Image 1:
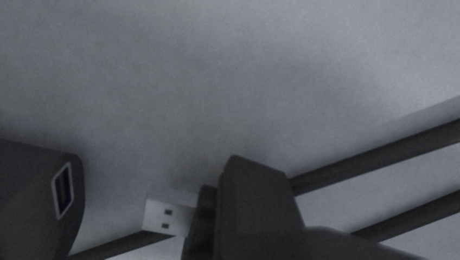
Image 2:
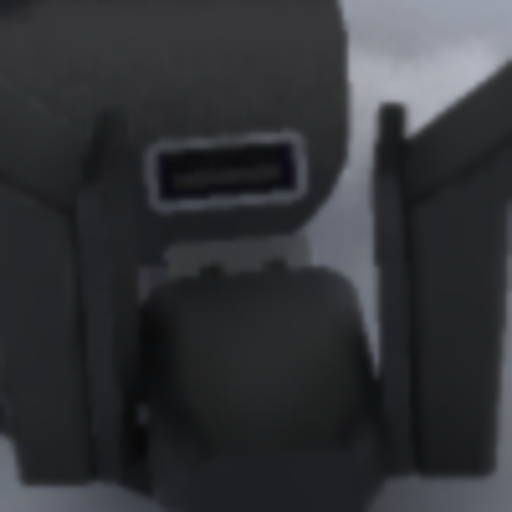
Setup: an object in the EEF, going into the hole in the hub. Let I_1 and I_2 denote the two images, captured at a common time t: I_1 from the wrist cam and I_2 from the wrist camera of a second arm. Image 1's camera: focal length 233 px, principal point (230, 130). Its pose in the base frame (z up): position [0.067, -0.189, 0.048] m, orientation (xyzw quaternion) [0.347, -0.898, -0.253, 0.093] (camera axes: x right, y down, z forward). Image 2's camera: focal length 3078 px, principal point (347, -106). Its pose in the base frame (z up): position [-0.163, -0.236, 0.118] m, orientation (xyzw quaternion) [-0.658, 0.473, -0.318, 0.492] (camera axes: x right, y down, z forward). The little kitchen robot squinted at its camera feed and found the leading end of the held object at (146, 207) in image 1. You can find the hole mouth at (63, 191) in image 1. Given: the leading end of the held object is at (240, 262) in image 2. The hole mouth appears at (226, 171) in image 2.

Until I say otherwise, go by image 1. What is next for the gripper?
It's lined up and straight, so slide it straight in.
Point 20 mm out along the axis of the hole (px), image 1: (148, 207)
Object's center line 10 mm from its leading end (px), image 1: (185, 214)
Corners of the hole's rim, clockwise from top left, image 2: (155, 151), (294, 140), (297, 190), (158, 202)
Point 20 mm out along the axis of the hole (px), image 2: (242, 265)
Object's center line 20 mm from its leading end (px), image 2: (257, 372)
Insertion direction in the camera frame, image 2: [-0.10, -0.31, 0.95]
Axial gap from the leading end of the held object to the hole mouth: 0.019 m
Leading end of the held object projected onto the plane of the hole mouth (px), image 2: (224, 171)
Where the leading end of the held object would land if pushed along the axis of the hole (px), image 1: (63, 191)
